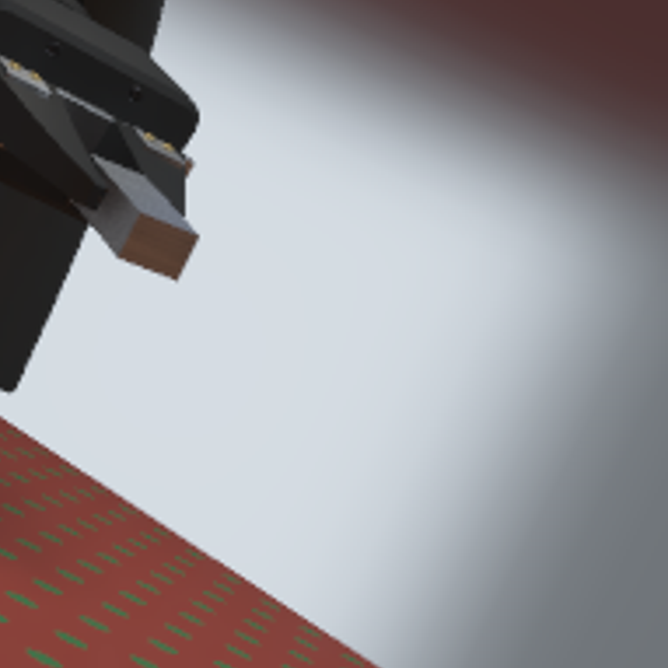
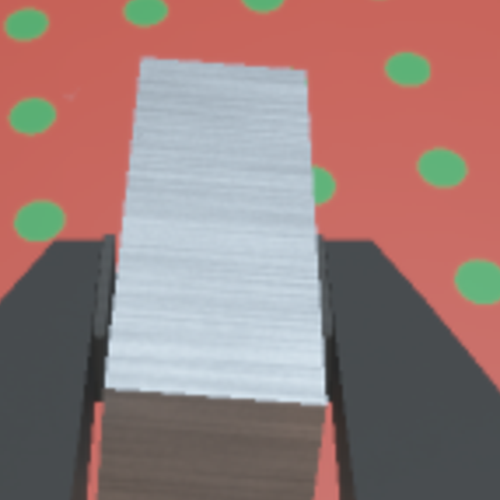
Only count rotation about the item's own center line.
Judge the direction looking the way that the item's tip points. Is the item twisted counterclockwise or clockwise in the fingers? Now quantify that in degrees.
4° clockwise
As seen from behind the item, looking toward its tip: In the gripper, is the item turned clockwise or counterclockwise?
clockwise
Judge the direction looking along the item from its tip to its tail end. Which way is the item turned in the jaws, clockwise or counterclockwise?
counterclockwise
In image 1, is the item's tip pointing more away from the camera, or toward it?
toward
